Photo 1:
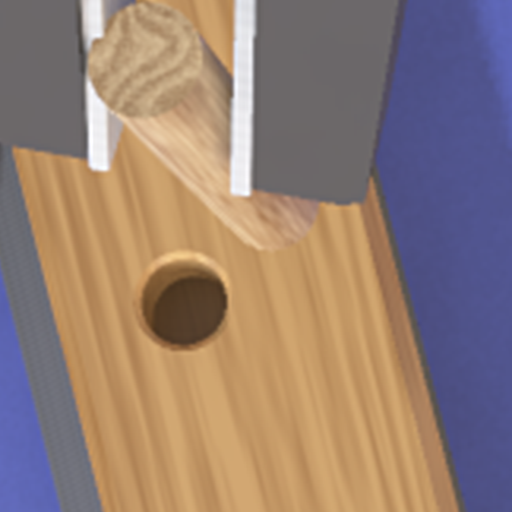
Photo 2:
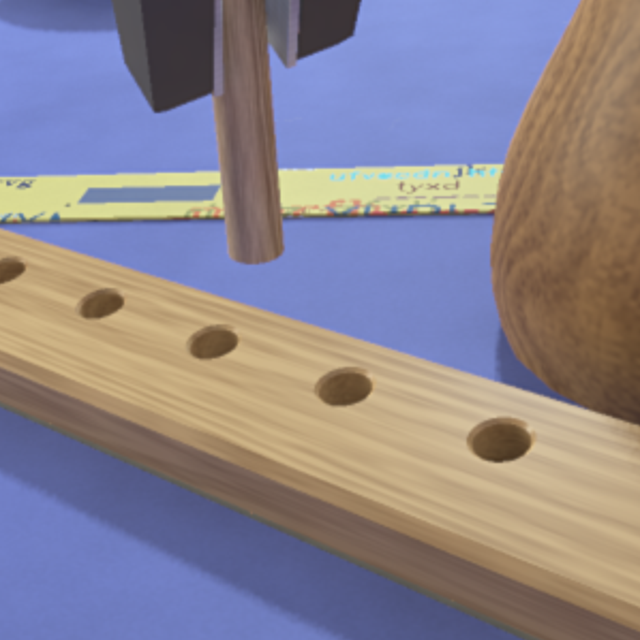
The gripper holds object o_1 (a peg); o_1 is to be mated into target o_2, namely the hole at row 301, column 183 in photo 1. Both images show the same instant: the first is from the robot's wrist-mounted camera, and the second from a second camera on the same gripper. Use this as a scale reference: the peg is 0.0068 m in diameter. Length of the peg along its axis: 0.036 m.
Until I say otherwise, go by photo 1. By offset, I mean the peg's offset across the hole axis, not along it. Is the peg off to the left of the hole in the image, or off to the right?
It's off to the right.
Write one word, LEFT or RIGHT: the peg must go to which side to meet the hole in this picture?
LEFT
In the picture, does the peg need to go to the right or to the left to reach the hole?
It needs to go to the left.
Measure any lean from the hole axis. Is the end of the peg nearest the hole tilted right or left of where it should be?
right
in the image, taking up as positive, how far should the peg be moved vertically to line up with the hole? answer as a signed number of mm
-2.2 mm
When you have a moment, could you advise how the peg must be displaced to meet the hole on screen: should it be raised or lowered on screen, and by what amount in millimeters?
Lowered, 2.2 mm
